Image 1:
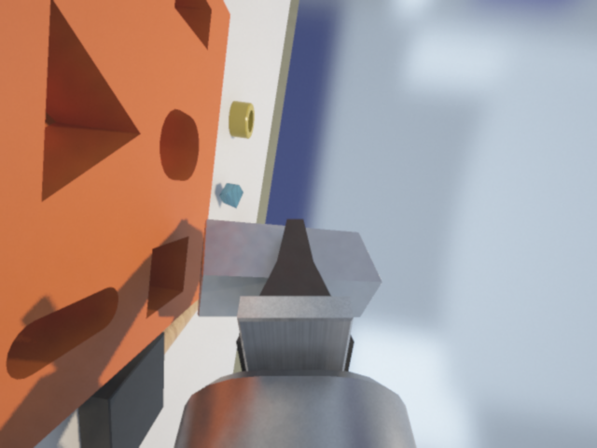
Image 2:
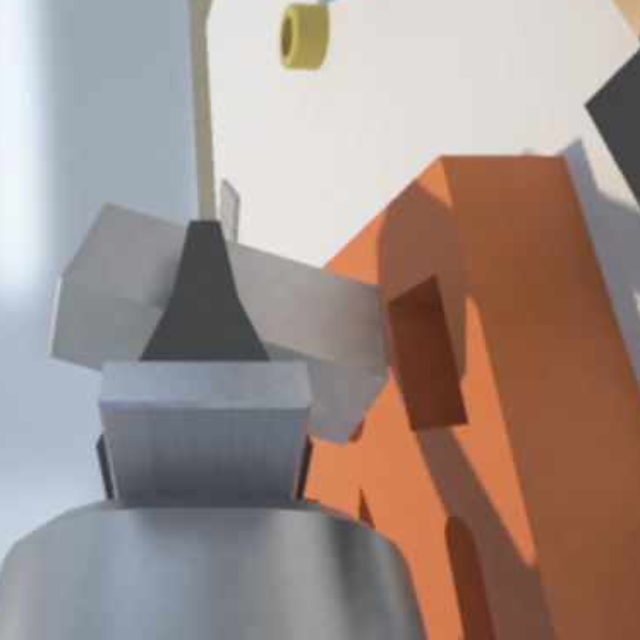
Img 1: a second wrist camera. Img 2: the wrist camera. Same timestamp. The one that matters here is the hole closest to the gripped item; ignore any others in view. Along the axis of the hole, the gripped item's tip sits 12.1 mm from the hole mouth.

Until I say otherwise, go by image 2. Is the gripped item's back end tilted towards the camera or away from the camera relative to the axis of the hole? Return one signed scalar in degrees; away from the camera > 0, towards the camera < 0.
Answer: +4
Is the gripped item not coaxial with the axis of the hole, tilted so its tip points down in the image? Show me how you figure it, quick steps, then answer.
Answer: Tip at (363, 363)
50 mm back along its center line: (151, 298)
If it were straight, that would be at (141, 375)
The difference has a component of 76.9 px up in the image
At about 4.6 px/mm, that's 76.9 / 4.6 = 16.7 mm
Its back end leans asin(16.7 / 50) = 20° that way, so its tip points down in the image
Final answer: yes
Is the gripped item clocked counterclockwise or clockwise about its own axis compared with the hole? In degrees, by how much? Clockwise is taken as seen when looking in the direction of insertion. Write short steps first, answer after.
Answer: Across its tip, its midline runs from (344, 393) to (383, 330)
Matched to the hole, that would run from (346, 371) to (382, 355)
So it's rolled about 32° counterclockwise
Final answer: 32° counterclockwise
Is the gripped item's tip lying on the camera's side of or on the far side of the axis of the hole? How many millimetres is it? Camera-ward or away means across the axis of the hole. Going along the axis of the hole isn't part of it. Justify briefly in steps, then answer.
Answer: Image 2: tip at (363, 363), hole at (422, 356)
Image 1: tip at (201, 266), hole at (169, 272)
Let g be the gap along the axis, d the offset away from image 2's camera, and s the offset downward in image 2
s ≈ 1.0 mm
In image 2 it looks 12.8 mm out along the axis: 0.88 g + 0.48 d = 12.8
In image 1 it looks -4.3 mm across the axis (down is positive): -0.98 d + 0.18 s = -4.3
Solving: g = 12.1 mm, d = 4.6 mm
Final answer: 4.6 mm to the far side
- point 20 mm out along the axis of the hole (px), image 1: (220, 281)
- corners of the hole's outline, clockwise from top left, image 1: (152, 248), (189, 235), (183, 291), (146, 319)
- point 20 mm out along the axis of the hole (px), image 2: (336, 360)
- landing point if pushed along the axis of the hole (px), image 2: (413, 361)
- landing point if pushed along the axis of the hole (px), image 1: (170, 261)
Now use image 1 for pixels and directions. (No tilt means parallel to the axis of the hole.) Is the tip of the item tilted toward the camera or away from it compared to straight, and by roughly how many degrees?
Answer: Toward the camera, 19°
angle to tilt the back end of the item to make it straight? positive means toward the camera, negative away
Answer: +19°
